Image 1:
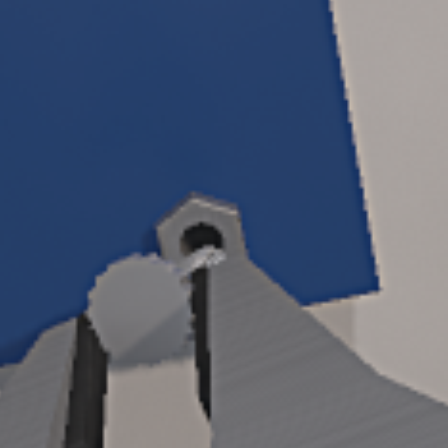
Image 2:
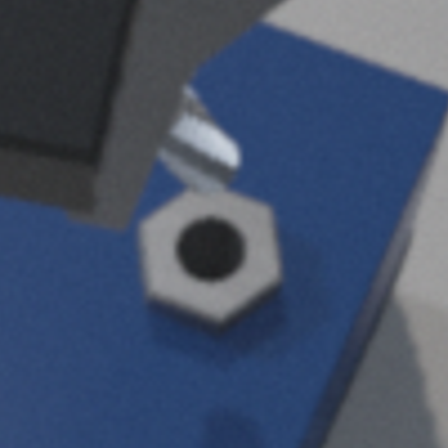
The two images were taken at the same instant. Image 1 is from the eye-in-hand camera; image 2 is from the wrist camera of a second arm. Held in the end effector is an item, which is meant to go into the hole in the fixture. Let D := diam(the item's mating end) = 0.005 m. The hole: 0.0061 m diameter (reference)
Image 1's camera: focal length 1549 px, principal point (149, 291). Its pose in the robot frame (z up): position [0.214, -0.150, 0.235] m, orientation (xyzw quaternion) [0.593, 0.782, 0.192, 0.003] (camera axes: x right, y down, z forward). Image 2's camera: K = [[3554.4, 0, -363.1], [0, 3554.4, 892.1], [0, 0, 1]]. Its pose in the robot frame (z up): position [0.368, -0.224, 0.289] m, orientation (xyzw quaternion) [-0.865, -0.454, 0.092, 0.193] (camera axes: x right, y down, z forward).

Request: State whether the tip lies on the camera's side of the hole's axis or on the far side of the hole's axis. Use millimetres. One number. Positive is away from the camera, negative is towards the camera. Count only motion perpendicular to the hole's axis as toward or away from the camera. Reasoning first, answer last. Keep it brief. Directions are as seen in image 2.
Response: Image 2: tip at (209, 165), hole at (211, 249)
Image 1: tip at (210, 265), hole at (201, 244)
Let g be the gap along the axis, d the offset away from image 2's camera, and s the offset to the right in image 2
s ≈ -1.4 mm
In image 2 it looks 6.5 mm out along the axis: 0.39 g + 0.92 d + 0.01 s = 6.5
In image 1 it looks 2.8 mm out along the axis: 0.33 g - 0.31 d + 0.89 s = 2.8
Solving: g = 13.5 mm, d = 1.3 mm
=> 1.3
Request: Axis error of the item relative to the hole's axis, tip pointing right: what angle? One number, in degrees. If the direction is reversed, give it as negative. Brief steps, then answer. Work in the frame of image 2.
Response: Tip at (209, 165)
10 mm back along its center line: (179, 130)
If it were straight, that would be at (219, 112)
The difference has a component of 35.5 px left
At about 12.89 px/mm, that's 35.5 / 12.89 = 2.8 mm
Its rear end leans asin(2.8 / 10) = 16° that way, so its tip points right
=> 16
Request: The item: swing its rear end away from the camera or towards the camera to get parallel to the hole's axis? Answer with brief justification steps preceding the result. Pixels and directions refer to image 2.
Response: Tip at (209, 165)
10 mm back along its center line: (179, 130)
If it were straight, that would be at (219, 112)
The difference has a component of 21.0 px towards the camera
At about 11.93 px/mm, that's 21.0 / 11.93 = 1.8 mm
Its rear end leans asin(1.8 / 10) = 10° that way, so its tip points away from the camera
=> away
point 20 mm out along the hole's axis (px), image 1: (207, 297)
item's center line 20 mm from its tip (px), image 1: (168, 293)
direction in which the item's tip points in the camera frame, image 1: [0.28, -0.17, 0.95]
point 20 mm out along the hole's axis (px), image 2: (230, 149)
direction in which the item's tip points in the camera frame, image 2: [0.38, 0.09, 0.92]
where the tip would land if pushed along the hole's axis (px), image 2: (197, 232)
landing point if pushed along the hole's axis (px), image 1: (206, 231)
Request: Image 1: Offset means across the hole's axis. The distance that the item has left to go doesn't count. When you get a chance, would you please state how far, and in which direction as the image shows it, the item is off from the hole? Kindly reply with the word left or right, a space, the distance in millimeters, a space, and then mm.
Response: right 0.8 mm
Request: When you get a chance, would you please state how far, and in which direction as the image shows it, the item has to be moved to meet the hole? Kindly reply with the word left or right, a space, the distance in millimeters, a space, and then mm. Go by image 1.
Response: left 0.8 mm
